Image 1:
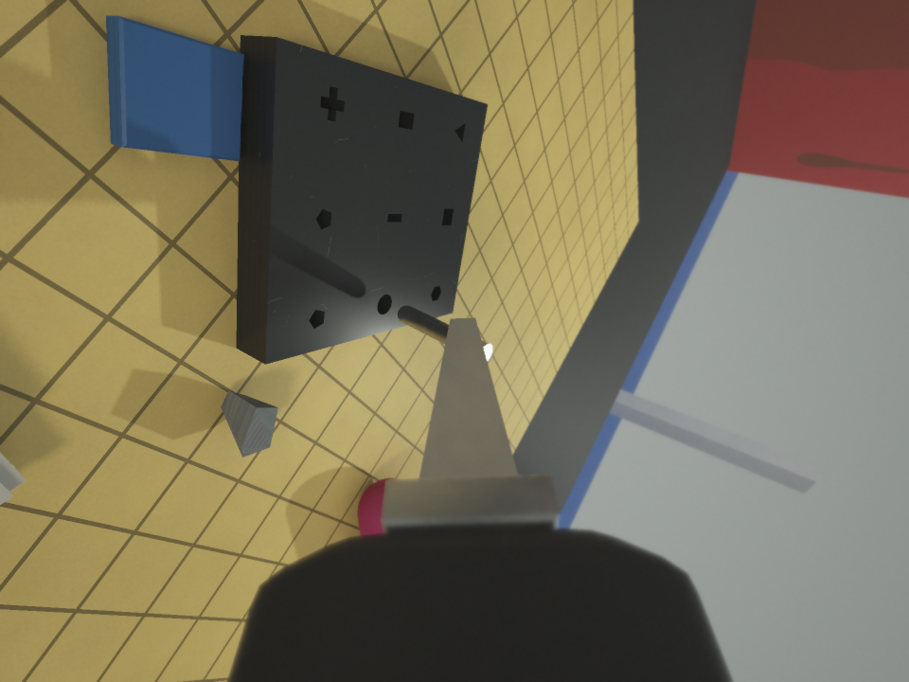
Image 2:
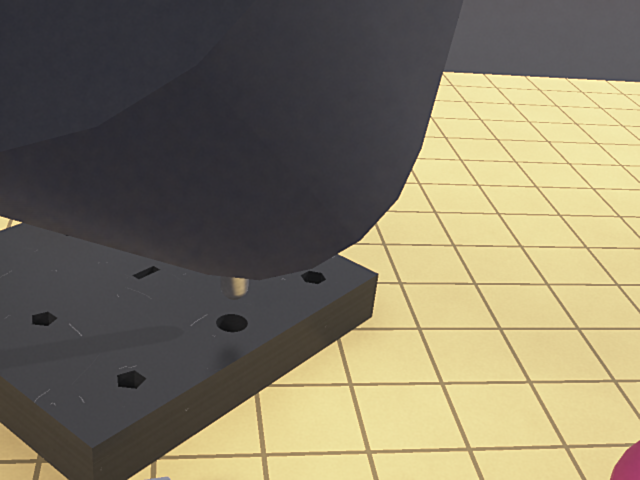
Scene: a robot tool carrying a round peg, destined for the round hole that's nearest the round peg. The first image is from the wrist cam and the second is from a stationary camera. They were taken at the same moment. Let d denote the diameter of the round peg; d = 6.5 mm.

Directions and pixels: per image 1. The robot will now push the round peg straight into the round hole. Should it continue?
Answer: No. Swing the round peg's tail end 3.6° toward the top of the picture and 5.1° away from the viewer, pivoting on its tip. Then guide it straight in.
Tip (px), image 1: (400, 311)
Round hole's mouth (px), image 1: (384, 304)
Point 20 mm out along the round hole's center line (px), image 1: (427, 321)
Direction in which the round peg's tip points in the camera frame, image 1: [-0.74, -0.37, 0.57]
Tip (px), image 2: (234, 296)
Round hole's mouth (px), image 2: (231, 323)
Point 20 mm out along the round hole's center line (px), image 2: (236, 251)
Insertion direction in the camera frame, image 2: [-0.10, 0.87, 0.48]
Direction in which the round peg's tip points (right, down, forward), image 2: [-0.05, 0.82, 0.57]
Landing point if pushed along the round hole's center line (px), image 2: (232, 323)
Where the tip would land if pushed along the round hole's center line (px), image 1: (384, 305)
